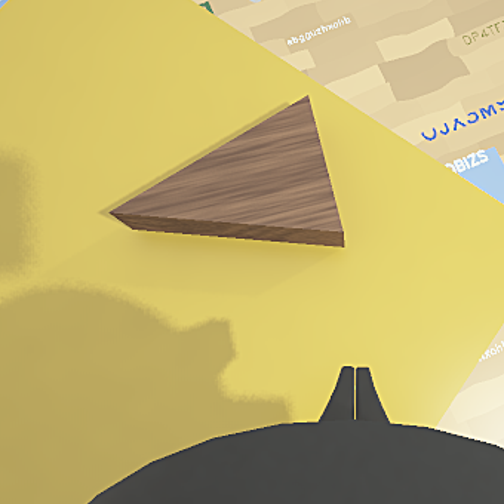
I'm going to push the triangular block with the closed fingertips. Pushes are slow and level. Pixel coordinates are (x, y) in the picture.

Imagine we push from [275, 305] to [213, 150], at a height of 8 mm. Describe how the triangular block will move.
It slides, and turns clockwise by about 45° (seen from above).
